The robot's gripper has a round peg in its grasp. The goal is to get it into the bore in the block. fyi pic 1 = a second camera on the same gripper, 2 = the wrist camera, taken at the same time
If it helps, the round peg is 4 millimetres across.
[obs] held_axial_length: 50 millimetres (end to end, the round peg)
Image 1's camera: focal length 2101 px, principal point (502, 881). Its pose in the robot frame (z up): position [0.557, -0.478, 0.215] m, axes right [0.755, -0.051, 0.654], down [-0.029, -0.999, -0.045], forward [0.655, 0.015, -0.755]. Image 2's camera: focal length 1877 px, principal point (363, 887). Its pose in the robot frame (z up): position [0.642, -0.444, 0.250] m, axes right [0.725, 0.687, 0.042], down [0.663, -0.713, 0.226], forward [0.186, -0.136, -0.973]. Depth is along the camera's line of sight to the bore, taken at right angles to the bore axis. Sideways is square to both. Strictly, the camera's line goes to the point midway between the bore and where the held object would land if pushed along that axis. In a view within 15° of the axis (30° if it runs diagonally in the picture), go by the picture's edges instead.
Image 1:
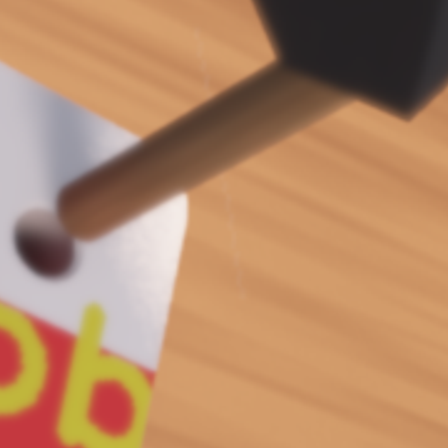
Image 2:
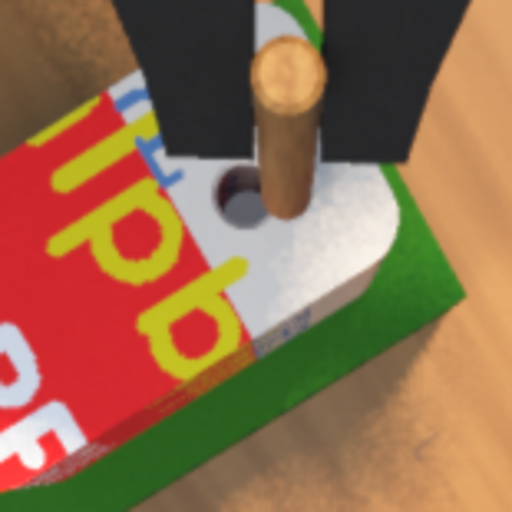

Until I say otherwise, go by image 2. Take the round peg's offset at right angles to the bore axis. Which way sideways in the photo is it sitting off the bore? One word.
right
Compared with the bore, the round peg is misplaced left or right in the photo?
Right
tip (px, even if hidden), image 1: (78, 214)
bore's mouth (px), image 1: (47, 241)
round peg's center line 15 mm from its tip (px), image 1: (199, 145)
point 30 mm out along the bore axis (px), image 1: (309, 94)
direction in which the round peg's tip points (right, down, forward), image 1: [-0.65, 0.04, 0.76]
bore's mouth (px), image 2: (245, 193)
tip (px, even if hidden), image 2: (286, 194)
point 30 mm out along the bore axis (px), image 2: (236, 132)
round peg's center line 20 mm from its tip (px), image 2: (286, 156)
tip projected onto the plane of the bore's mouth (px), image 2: (286, 194)
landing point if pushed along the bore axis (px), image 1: (77, 214)
